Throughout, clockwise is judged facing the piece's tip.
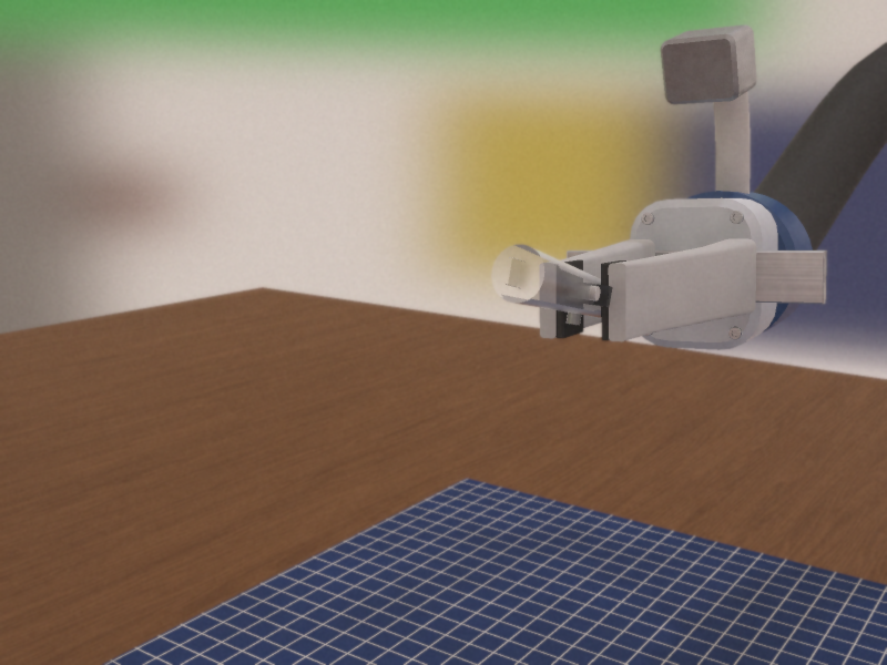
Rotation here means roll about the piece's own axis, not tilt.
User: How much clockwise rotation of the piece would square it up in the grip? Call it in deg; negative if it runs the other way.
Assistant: -6
